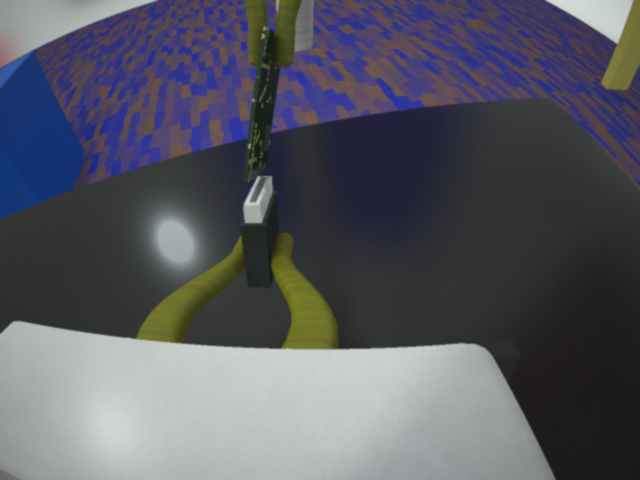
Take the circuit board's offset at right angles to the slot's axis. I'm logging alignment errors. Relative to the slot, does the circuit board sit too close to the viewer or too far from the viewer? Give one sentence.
It sits too far from the viewer.
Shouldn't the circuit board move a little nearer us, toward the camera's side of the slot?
Yes
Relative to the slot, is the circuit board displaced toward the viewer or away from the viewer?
Away from the viewer
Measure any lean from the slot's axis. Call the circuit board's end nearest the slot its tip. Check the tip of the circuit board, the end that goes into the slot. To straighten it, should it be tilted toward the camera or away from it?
Away from it
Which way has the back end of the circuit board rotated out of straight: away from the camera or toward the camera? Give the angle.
Away from the camera, 4°
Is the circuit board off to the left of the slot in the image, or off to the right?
It's off to the left.
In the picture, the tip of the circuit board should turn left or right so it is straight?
right
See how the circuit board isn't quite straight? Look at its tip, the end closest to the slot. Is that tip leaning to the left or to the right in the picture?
Left
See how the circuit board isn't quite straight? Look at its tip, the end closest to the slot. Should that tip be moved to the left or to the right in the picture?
Right
